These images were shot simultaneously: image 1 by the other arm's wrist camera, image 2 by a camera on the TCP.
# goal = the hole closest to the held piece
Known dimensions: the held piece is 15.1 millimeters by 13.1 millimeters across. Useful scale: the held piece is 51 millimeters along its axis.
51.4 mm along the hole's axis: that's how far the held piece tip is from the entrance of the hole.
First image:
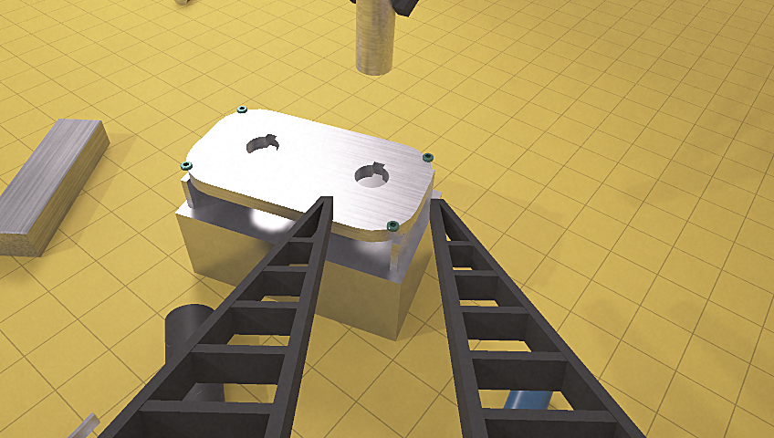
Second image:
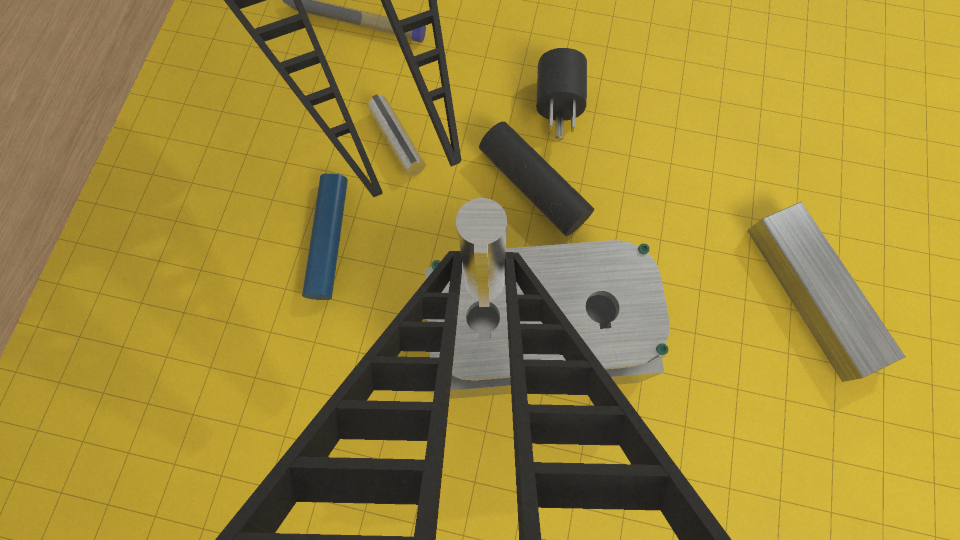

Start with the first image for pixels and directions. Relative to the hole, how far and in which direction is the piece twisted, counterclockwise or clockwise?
It's twisted 6° clockwise.
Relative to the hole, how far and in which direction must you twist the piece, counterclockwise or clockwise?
Twist it 6° counterclockwise.
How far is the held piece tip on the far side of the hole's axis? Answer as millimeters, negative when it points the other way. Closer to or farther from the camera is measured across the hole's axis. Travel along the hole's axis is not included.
0.0
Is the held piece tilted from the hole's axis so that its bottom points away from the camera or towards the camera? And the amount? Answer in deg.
Away, 2°
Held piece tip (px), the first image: [373, 65]
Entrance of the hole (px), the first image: [371, 176]
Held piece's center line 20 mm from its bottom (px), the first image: [376, 11]
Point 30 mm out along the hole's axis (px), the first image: [373, 116]
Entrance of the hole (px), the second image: [483, 316]
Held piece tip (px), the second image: [484, 282]
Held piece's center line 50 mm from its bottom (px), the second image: [481, 222]
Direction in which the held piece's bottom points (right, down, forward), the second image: [0.02, 0.33, 0.94]
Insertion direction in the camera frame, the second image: [0.00, 0.31, 0.95]
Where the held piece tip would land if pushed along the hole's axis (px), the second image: [483, 316]
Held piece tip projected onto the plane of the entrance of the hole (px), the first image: [371, 176]
